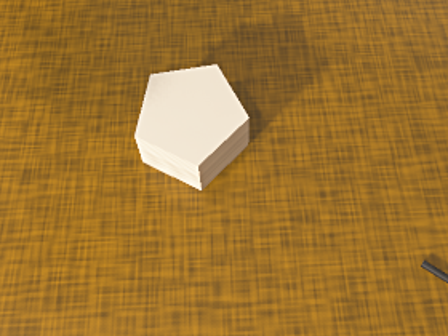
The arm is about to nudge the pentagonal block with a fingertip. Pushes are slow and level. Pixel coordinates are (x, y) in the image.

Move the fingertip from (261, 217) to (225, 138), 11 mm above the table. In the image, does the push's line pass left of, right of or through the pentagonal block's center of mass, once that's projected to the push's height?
Right of it

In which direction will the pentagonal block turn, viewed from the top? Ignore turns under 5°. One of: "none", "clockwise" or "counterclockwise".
counterclockwise
